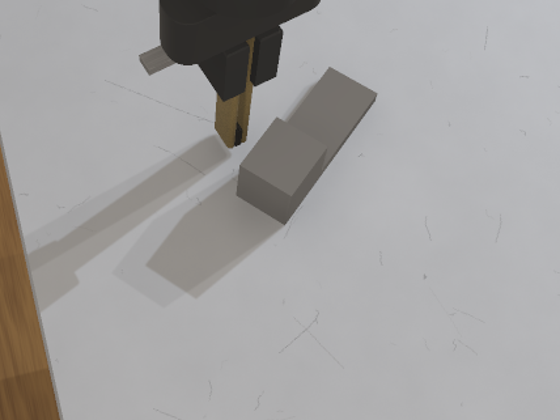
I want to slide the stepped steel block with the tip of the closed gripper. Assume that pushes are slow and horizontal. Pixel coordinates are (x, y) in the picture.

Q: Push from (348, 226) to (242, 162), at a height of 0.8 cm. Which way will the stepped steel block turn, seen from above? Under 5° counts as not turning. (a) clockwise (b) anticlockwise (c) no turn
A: a

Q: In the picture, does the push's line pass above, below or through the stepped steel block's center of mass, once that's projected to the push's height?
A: Below it

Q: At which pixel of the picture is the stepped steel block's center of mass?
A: (293, 156)

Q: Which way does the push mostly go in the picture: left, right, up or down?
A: left
